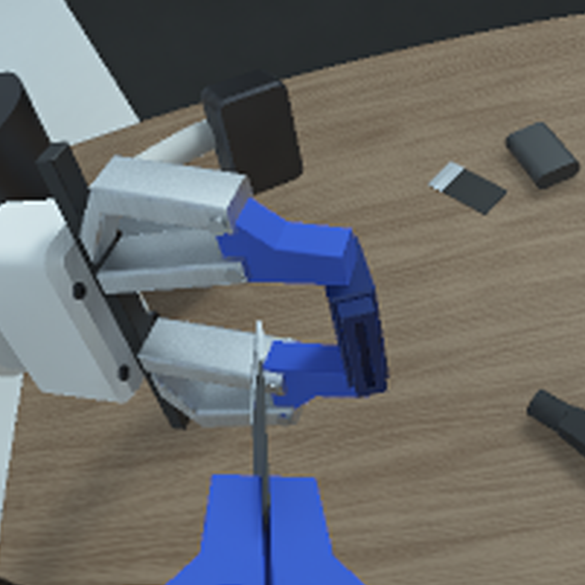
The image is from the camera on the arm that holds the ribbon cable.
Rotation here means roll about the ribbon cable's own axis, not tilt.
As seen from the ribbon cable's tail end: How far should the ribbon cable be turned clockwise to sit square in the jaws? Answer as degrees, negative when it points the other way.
3
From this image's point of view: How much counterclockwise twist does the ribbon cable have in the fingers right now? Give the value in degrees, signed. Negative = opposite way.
3
